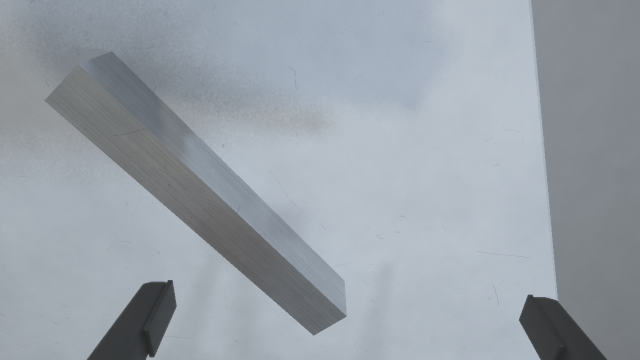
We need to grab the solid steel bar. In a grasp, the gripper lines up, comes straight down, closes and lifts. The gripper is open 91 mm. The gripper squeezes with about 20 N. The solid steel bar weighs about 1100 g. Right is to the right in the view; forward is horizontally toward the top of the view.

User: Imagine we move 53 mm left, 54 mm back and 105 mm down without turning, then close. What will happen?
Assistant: It swings in the fingers, since they grip too far from its center of mass.
